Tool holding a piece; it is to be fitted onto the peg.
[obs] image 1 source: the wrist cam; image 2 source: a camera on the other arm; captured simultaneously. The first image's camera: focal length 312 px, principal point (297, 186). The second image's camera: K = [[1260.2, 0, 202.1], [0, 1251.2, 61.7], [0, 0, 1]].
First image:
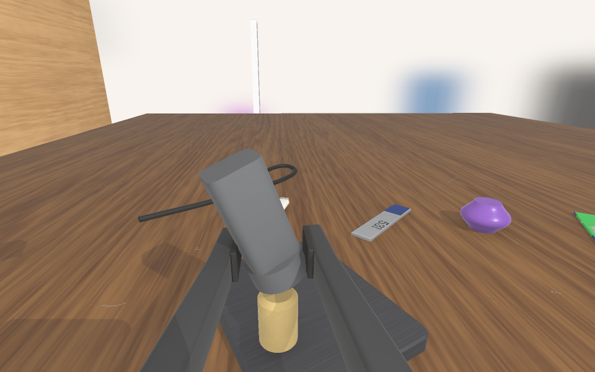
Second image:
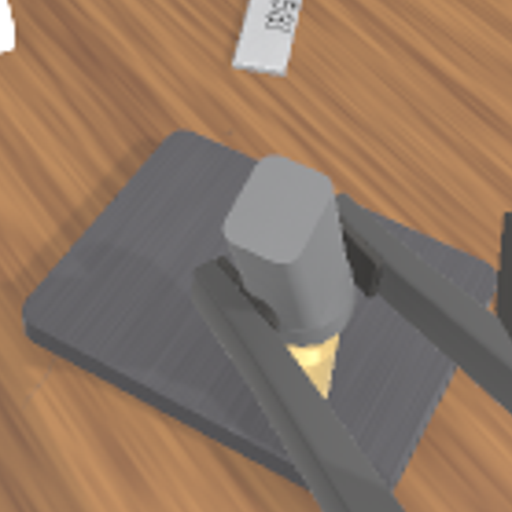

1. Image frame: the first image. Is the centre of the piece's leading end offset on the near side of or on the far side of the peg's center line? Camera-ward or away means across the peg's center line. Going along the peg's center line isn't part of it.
far side
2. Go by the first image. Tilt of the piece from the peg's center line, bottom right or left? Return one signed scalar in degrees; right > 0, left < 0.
19
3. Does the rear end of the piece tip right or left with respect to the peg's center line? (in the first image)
left
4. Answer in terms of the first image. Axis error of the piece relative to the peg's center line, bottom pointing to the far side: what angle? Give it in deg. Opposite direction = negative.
8
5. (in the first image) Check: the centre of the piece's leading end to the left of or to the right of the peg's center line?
right
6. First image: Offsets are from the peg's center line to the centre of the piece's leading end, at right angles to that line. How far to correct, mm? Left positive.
1.3 mm
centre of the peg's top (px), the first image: (277, 292)
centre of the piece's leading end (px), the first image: (280, 271)
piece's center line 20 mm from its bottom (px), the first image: (261, 232)
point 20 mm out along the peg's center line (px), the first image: (277, 247)
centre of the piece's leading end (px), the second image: (303, 297)
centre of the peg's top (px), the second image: (302, 328)
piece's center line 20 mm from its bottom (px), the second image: (294, 263)
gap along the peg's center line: 7.7 mm
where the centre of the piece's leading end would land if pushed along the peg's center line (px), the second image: (300, 318)
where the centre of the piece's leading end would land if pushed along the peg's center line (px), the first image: (280, 288)
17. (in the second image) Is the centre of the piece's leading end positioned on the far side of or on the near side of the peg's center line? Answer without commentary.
far side
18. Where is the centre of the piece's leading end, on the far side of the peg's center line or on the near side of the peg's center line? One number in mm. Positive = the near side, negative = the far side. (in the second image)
-2.6
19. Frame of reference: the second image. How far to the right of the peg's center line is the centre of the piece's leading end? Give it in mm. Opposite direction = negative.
-0.7
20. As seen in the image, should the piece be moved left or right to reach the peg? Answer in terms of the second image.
Right
